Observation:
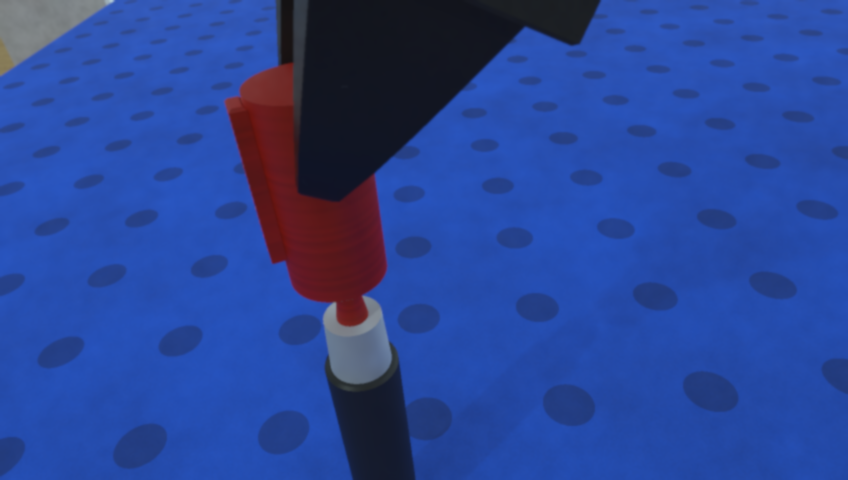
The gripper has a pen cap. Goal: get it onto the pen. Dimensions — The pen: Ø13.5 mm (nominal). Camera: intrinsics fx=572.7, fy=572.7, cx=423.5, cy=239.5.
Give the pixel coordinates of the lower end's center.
[339, 271]
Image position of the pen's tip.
[345, 281]
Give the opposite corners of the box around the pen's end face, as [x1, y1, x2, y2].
[335, 275, 356, 288]
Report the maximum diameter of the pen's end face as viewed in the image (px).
21
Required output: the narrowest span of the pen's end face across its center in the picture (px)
13
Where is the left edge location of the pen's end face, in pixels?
[335, 284]
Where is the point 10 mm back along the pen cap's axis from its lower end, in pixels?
[330, 225]
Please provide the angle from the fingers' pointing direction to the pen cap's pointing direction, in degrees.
27
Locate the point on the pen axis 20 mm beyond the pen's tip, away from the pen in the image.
[328, 195]
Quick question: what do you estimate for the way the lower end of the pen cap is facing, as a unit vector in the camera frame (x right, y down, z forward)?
[0.07, 0.80, 0.59]
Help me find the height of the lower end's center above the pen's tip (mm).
7
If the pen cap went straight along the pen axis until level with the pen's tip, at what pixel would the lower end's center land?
[345, 301]
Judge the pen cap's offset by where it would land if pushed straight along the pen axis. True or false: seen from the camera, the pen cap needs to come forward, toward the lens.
False
